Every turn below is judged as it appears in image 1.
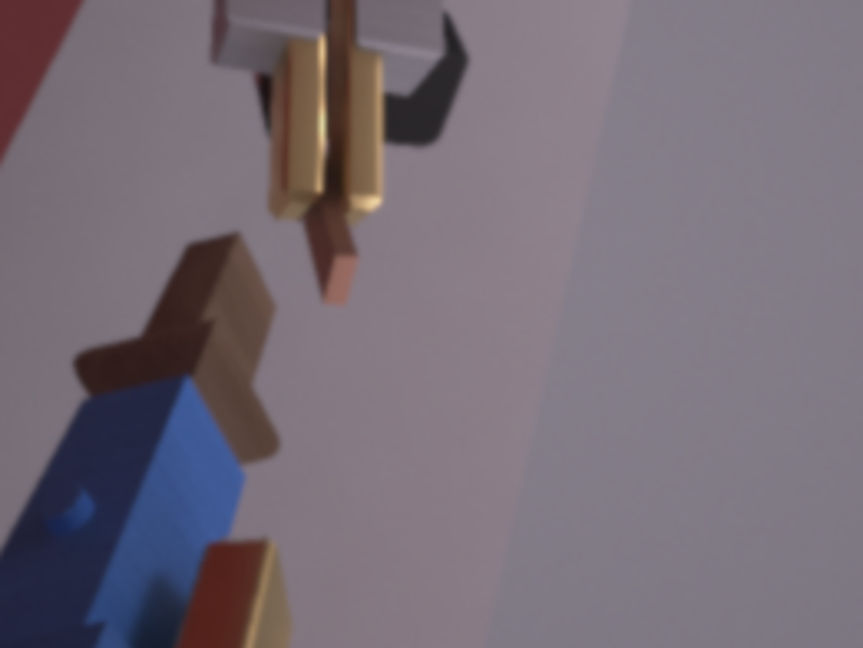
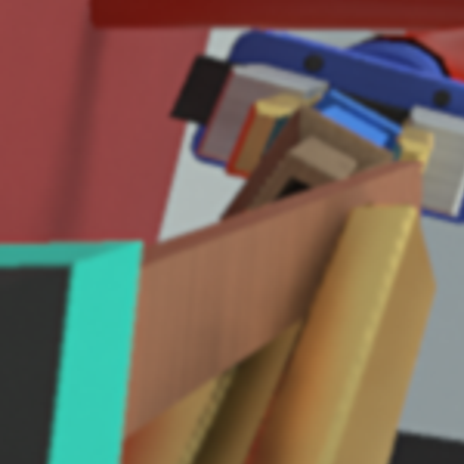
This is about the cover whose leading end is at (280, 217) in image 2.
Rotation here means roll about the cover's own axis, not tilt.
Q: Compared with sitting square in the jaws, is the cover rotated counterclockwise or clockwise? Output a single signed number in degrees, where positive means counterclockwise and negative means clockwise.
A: 14
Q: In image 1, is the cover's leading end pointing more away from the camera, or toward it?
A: away
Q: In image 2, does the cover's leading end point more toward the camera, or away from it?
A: toward
